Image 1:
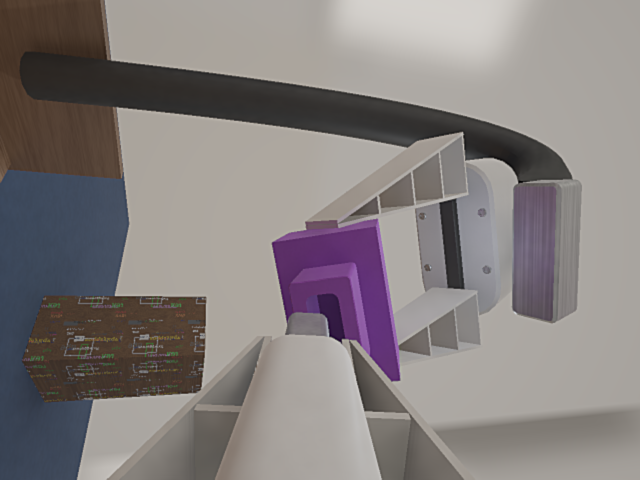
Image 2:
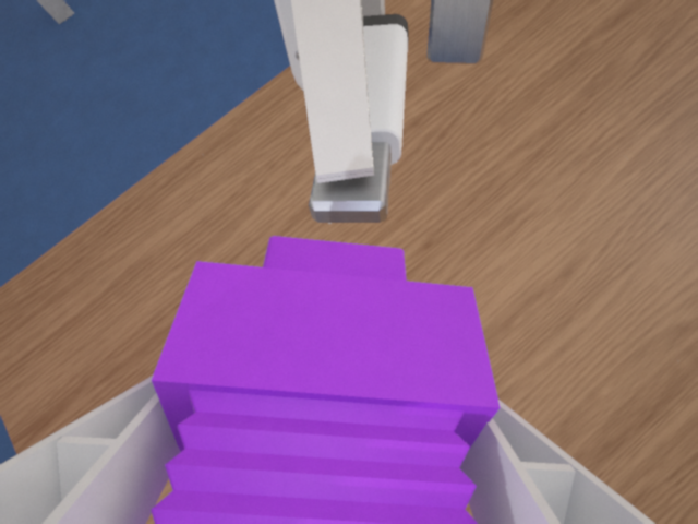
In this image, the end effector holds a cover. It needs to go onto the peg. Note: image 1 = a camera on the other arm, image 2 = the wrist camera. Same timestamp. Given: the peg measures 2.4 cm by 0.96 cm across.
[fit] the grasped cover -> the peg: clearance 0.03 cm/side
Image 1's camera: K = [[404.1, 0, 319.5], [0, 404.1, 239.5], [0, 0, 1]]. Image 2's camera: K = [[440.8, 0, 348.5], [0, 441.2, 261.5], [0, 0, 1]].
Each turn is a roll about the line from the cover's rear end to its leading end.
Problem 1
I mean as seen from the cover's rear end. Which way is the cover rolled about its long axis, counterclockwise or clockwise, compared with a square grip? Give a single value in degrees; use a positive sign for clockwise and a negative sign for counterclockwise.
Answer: 2
